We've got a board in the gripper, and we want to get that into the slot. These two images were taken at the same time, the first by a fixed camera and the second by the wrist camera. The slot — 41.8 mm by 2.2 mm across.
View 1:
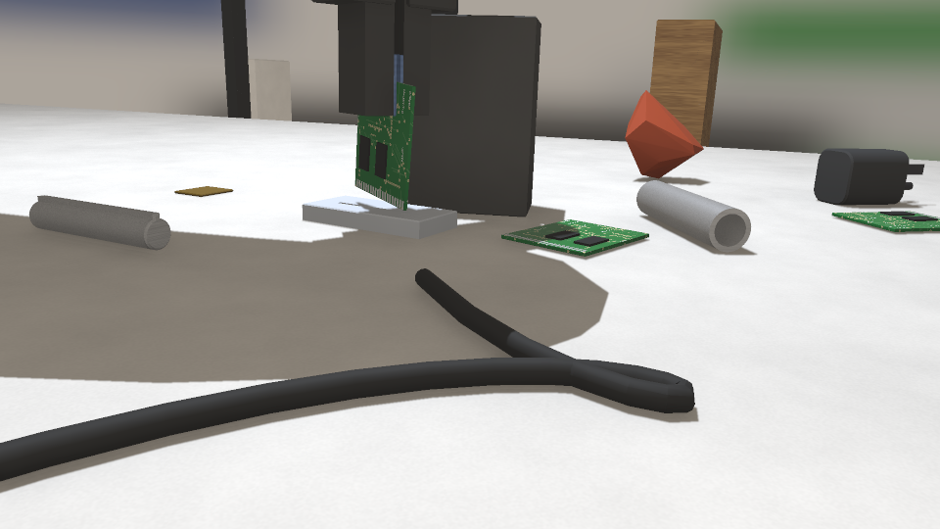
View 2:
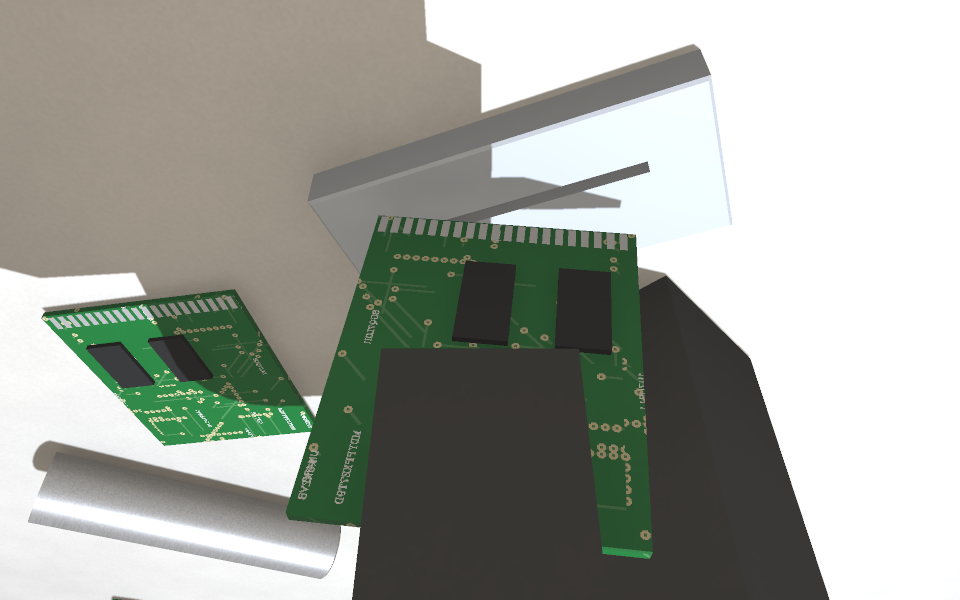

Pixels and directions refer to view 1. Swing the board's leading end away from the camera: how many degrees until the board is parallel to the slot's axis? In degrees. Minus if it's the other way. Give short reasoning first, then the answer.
If it were straight, the board would be seen about 80° from end-on
It's seen about 74° from end-on
Its tail end leans 80 - 74 = 6° closer to the camera, so its leading end points farther from the camera
=> -6

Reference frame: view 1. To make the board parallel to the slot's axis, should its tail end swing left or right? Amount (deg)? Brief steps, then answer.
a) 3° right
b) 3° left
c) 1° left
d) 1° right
Leading end at (379, 197)
30 mm back along its center line: (383, 130)
If it were straight, that would be at (379, 129)
The difference has a component of 4.0 px right
At about 2.32 px/mm, that's 4.0 / 2.32 = 1.7 mm
Its tail end leans asin(1.7 / 30) = 3° that way, so its leading end points left
=> b

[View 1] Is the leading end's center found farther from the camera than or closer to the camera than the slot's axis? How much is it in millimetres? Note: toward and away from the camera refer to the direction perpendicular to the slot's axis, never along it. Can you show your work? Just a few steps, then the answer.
View 1: leading end at (379, 197), slot at (374, 207)
View 2: leading end at (505, 227), slot at (521, 203)
Let g be the gap along the axis, d the offset away from view 1's camera, and s the offset to the right in view 1
s ≈ 2.3 mm
In view 1 it looks 4.4 mm out along the axis: 0.98 g + 0.18 d = 4.4
In view 2 it looks -2.9 mm across the axis (right is positive): 0.79 d - 0.61 s = -2.9
Solving: g = 4.8 mm, d = -1.9 mm
=> Closer, 1.9 mm

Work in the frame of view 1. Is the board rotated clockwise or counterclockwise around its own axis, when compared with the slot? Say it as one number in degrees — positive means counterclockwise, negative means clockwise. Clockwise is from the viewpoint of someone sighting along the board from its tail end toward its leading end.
-20

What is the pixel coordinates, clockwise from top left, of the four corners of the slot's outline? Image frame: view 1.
(337, 202), (340, 202), (414, 212), (411, 213)

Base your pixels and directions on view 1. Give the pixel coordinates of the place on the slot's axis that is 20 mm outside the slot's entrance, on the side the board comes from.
(374, 163)

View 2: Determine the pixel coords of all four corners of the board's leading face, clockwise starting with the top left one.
(380, 214), (634, 233), (633, 240), (381, 221)

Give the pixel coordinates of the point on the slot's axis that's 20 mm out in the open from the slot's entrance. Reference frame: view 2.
(528, 293)

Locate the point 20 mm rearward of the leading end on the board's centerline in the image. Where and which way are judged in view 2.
(493, 321)

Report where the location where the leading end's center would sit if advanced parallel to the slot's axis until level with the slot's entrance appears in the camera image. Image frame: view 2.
(504, 207)

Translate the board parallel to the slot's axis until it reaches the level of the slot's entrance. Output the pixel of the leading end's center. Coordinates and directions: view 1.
(379, 208)
